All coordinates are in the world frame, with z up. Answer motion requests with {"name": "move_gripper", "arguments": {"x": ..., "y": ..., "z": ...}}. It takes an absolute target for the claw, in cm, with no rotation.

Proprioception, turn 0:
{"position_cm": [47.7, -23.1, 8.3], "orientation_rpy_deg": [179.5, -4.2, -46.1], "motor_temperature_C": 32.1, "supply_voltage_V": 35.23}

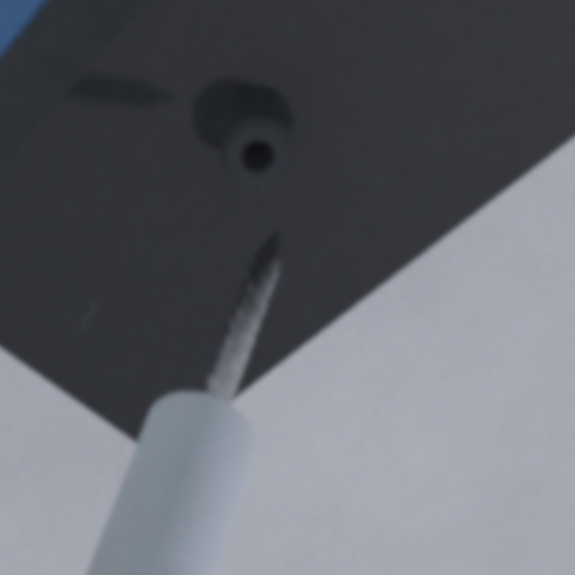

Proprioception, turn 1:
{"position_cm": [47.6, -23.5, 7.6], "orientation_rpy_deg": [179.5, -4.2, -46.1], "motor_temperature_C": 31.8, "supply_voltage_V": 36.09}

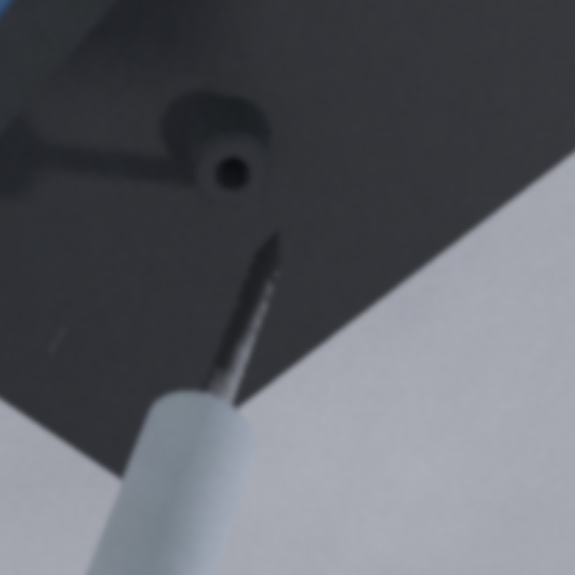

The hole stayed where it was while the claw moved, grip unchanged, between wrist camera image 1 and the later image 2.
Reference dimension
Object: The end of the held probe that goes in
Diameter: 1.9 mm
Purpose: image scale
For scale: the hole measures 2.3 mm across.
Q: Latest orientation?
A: [179.5, -4.2, -46.1]
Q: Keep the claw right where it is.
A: {"name": "move_gripper", "arguments": {"x": 47.6, "y": -23.5, "z": 7.6}}
